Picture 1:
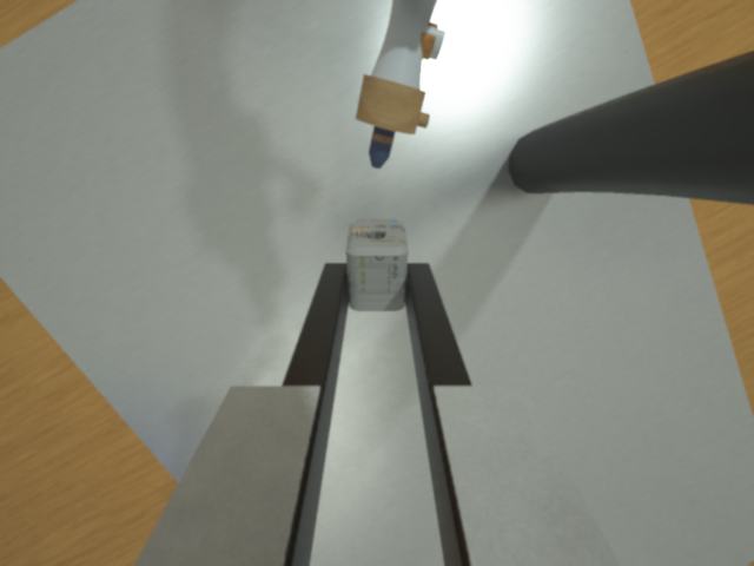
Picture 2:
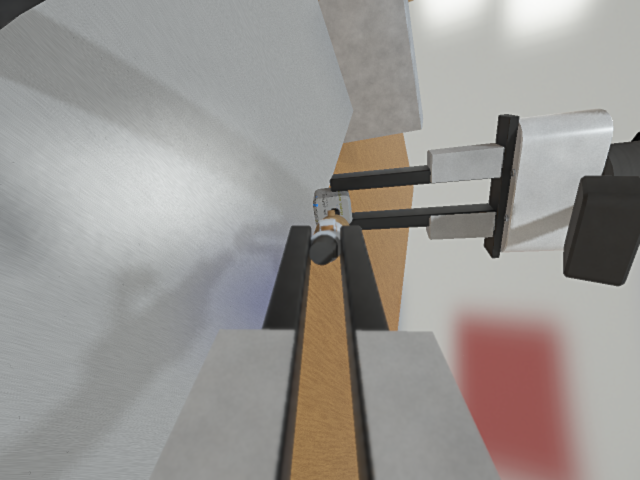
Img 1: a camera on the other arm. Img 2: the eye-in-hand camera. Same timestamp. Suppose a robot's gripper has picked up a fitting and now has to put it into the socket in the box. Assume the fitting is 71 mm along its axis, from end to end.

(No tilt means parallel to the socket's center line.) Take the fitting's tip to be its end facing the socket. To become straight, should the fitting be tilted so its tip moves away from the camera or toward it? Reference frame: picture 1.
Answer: It should be tilted so its tip moves away from the camera.

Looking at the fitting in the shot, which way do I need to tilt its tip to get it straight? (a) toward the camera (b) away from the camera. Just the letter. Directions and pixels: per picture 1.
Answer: b

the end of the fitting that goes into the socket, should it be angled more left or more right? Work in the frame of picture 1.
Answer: right

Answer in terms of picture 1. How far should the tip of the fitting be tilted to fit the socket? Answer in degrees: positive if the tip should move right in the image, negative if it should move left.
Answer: +14°
